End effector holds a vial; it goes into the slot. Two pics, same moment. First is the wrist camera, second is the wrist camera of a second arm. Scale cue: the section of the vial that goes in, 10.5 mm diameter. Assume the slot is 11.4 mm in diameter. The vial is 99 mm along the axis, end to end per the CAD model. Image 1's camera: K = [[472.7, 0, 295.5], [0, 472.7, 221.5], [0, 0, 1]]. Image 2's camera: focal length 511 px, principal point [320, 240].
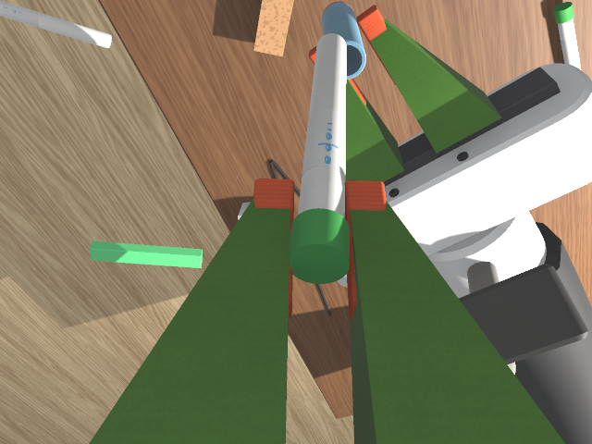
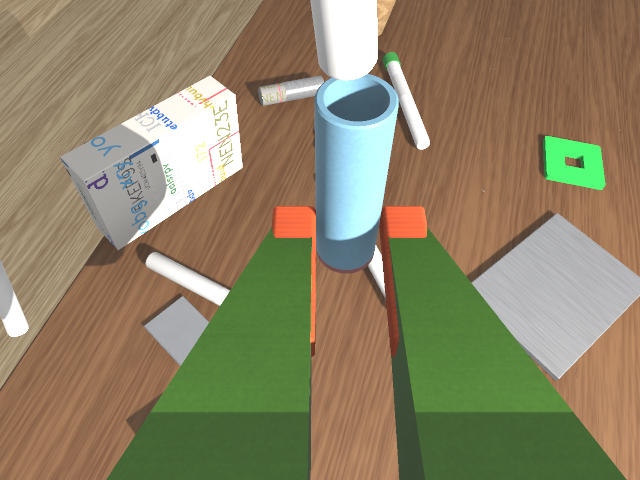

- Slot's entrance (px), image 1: [346, 60]
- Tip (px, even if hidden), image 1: [331, 46]
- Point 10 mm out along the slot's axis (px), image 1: [348, 72]
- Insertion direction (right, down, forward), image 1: [0.01, -0.65, 0.76]
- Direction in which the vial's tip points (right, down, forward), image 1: [0.08, -0.70, 0.71]
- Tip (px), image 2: [348, 62]
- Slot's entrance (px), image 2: [356, 98]
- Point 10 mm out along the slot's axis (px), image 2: [360, 47]
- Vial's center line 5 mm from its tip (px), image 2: [346, 37]
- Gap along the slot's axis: 1 mm
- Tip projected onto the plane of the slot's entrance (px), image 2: [347, 68]
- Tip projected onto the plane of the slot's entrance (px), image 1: [331, 45]
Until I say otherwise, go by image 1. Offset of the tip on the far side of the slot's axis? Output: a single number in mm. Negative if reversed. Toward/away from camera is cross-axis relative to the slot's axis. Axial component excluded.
-7
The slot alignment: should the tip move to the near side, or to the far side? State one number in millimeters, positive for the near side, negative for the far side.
-7
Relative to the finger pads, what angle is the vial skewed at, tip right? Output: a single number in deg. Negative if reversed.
4
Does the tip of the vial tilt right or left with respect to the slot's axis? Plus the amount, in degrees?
Right, 5 deg
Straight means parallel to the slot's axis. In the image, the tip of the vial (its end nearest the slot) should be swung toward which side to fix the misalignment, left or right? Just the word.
left
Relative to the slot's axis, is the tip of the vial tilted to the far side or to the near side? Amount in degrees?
Near side, 3 deg
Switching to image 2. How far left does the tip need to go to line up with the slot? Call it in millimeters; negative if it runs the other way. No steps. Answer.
-2
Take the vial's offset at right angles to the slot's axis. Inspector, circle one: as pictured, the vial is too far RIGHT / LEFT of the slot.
Left
